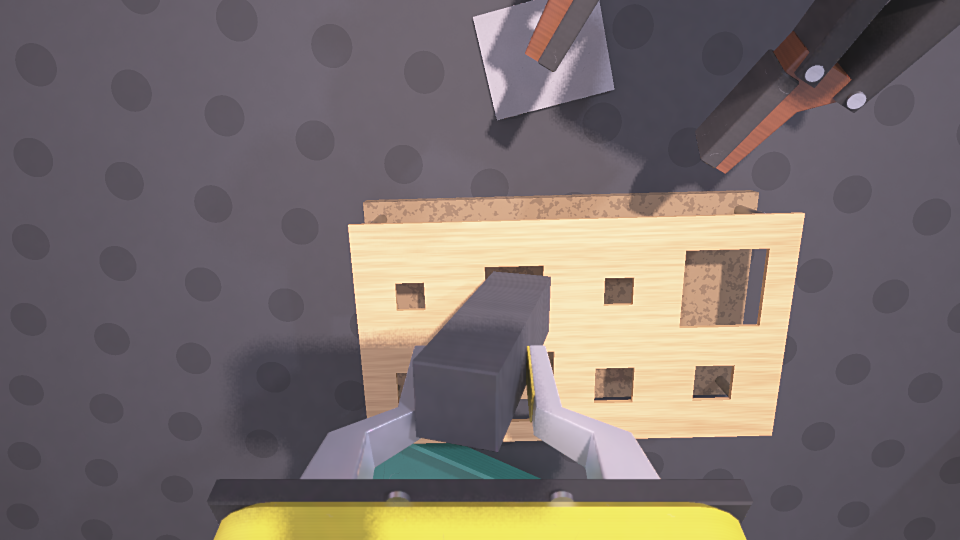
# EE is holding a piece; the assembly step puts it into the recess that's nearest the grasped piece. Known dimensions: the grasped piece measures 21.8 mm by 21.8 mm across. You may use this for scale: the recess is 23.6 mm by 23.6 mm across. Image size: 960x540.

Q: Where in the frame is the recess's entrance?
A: (514, 294)

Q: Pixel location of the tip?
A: (521, 301)

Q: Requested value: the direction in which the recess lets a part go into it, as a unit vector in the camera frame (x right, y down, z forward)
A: [0.00, -0.28, 0.96]

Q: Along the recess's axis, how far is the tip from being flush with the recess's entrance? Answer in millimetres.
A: 14.0 mm

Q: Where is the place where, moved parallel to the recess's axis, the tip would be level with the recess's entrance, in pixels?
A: (518, 289)

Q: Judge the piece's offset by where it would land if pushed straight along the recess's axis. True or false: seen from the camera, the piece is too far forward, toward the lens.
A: True

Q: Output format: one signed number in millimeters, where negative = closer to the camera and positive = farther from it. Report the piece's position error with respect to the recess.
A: -1.7

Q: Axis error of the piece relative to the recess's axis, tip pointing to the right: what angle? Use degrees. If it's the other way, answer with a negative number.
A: +17

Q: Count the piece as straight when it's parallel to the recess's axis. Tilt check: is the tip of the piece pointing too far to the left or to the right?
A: right

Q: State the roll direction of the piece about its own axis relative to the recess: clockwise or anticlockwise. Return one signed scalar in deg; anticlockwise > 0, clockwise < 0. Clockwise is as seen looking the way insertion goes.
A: -1

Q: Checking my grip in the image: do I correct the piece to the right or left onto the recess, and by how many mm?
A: Left, 2.2 mm

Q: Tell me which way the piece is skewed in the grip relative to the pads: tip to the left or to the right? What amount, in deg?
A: right, 17 degrees
